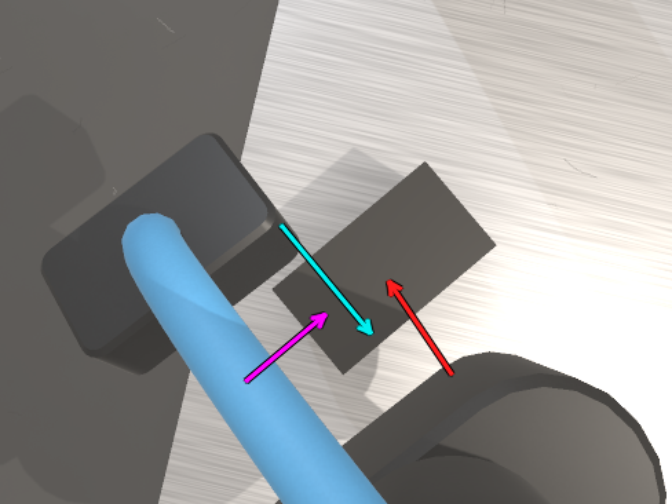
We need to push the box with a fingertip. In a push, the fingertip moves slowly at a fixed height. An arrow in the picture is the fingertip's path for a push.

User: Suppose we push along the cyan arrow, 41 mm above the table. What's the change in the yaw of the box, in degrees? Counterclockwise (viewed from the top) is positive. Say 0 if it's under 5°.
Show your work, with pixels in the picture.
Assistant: The push goes from [281, 225] to [370, 332].
In the picture, it goes mostly down.
The center of mass is at [381, 269].
The push's line passes left of the center of mass.
Pushing down, left of the center of mass, turns it counterclockwise.
Answer: 44
